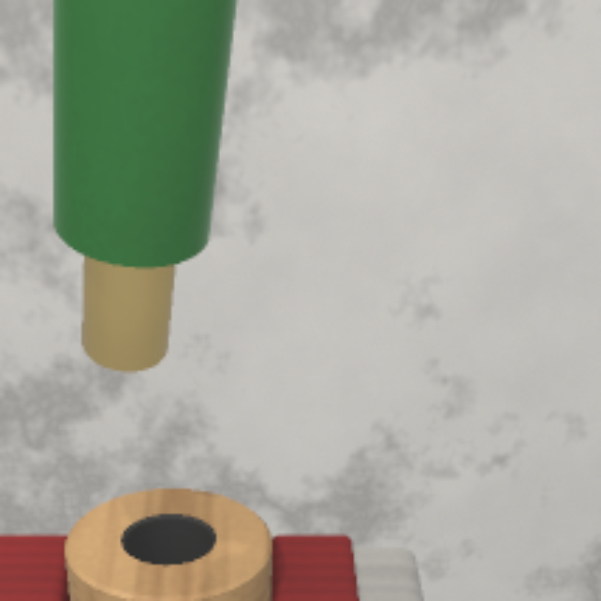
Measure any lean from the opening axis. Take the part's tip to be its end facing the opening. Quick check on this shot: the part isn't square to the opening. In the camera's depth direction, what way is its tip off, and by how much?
Away from the camera, 11°
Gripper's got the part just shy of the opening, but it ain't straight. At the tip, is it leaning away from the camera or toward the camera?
Away
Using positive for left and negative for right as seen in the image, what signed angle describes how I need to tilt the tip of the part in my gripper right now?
-6°
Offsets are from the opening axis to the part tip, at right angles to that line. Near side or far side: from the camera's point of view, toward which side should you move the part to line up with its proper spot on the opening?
Near side
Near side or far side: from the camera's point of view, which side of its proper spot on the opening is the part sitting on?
Far side
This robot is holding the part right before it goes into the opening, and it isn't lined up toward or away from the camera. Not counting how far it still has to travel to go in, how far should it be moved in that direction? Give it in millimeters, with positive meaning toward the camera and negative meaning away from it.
+5.3 mm
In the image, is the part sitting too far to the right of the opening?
No
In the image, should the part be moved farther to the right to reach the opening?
Yes
